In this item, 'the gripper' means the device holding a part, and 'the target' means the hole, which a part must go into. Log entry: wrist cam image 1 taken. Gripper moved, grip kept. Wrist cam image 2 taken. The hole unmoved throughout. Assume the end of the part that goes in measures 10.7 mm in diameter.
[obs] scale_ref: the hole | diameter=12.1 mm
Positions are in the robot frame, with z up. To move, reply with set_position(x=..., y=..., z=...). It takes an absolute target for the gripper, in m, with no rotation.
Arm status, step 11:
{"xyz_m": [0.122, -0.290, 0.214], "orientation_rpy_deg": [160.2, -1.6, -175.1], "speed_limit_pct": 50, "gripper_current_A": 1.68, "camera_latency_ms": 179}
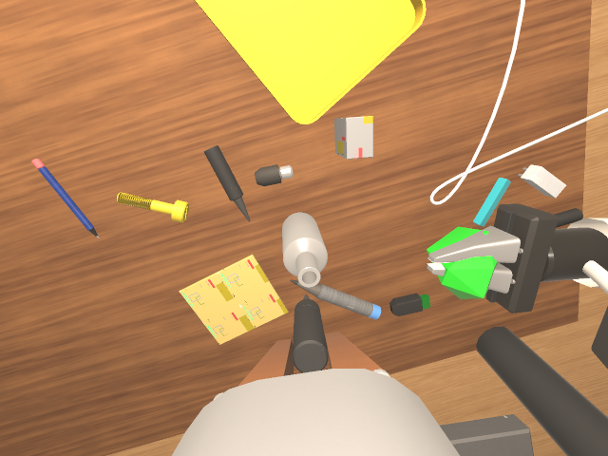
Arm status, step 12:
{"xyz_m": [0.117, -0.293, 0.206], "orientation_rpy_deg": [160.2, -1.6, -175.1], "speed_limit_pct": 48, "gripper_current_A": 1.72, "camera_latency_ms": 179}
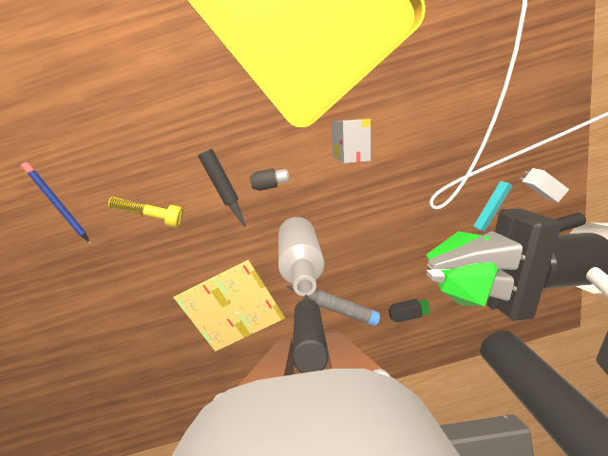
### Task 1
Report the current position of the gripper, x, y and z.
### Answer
[0.117, -0.293, 0.206]

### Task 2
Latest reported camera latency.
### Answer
179 ms

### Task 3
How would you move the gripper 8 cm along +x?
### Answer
set_position(x=0.197, y=-0.293, z=0.206)
